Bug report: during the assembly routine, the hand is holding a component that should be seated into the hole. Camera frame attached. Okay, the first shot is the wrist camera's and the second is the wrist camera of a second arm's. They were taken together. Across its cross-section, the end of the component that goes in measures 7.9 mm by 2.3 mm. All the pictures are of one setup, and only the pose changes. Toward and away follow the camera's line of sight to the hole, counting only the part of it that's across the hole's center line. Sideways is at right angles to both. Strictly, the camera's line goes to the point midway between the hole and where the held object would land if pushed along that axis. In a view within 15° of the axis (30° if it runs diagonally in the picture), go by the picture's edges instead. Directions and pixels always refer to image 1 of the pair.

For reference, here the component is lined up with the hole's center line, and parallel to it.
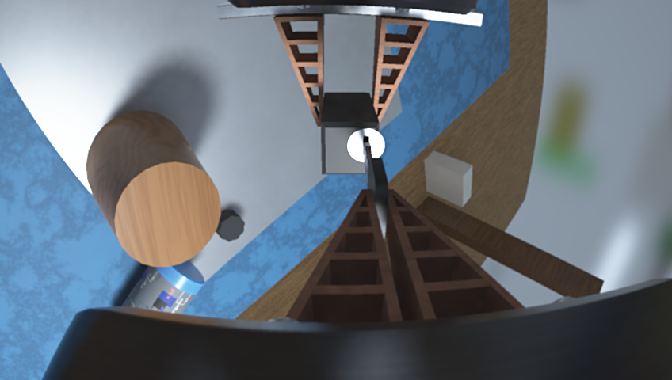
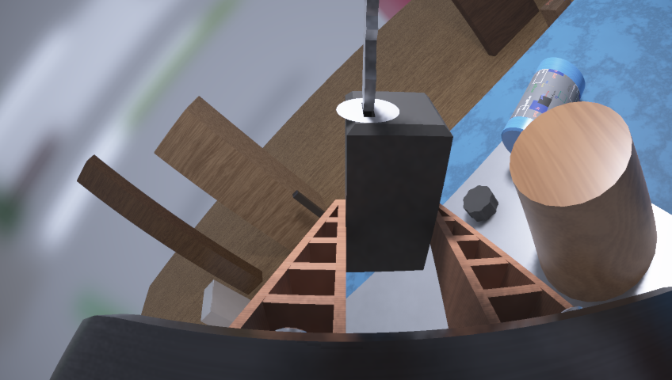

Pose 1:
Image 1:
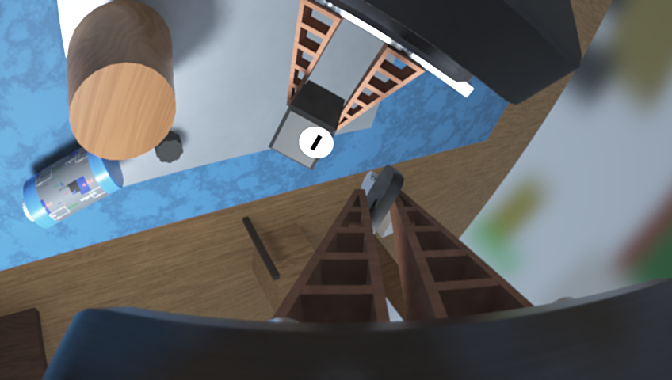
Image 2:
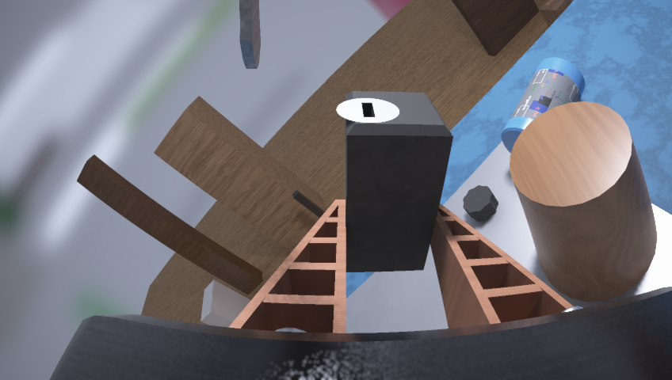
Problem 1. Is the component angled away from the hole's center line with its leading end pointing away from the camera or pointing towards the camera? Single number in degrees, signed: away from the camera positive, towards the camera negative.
20
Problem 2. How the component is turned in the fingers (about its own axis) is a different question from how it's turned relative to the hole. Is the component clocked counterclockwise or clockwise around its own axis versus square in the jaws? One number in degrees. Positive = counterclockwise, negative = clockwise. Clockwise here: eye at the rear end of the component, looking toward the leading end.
-29

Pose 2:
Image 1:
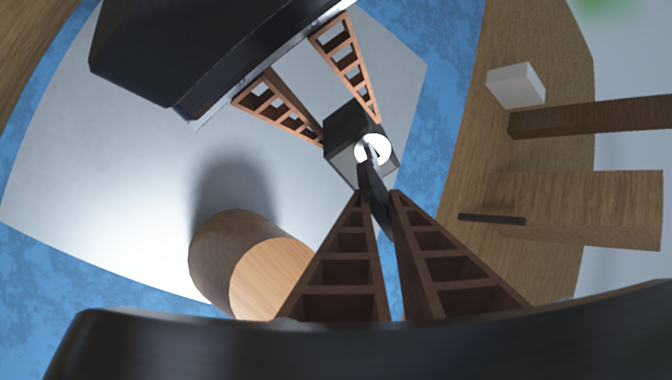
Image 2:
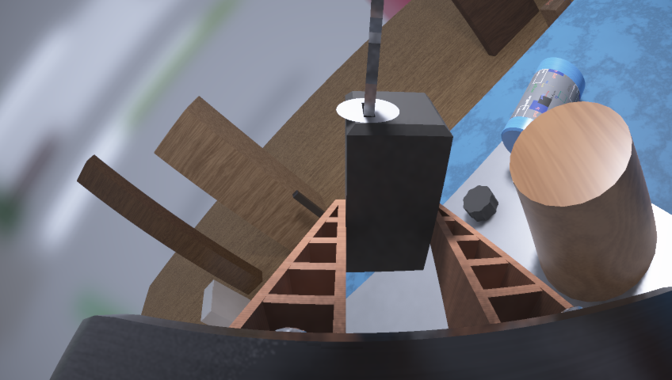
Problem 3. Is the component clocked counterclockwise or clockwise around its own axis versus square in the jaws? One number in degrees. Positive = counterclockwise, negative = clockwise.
31

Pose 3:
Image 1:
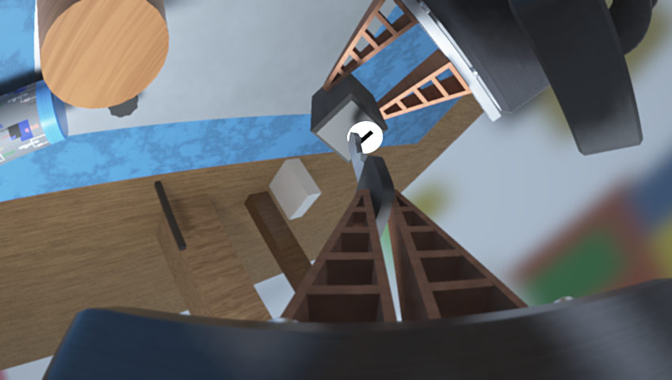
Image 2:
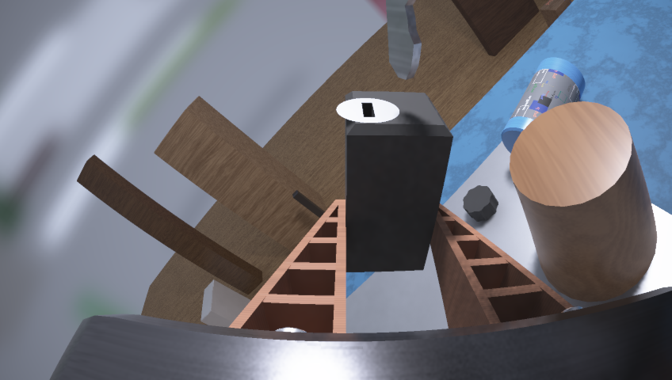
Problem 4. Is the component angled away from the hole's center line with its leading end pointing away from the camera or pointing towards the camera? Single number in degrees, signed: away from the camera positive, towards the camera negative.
-5
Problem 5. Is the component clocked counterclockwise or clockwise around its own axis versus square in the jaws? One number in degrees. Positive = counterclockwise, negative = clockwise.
-12

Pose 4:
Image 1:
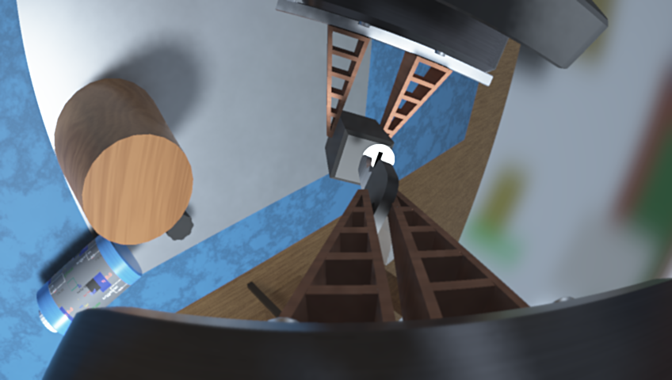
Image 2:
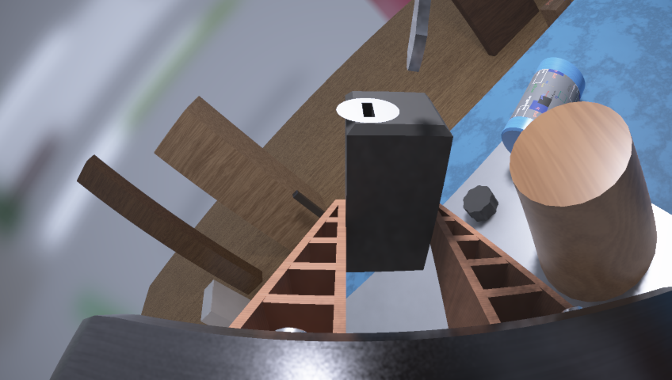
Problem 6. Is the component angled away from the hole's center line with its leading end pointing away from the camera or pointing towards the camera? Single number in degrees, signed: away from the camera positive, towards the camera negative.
3
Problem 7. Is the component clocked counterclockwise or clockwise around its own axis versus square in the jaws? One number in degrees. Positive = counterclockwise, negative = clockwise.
-21

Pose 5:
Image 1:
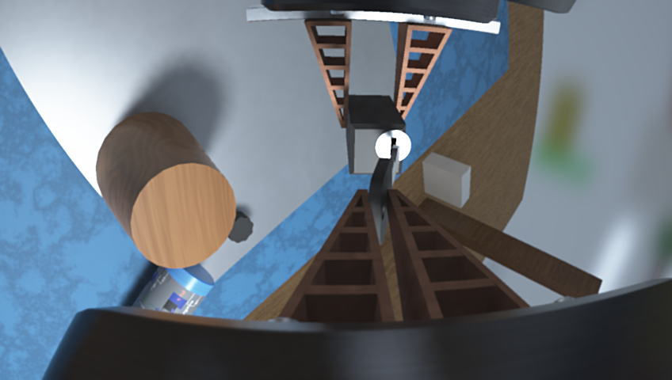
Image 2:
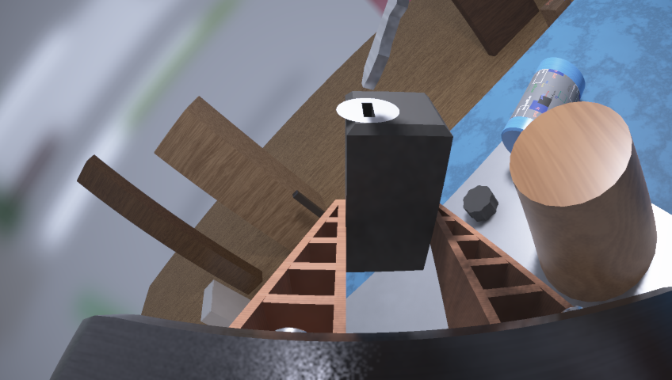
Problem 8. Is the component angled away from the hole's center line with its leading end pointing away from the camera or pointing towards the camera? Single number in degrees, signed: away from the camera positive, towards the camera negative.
7
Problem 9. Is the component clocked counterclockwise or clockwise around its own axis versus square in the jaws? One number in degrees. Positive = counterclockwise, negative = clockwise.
4
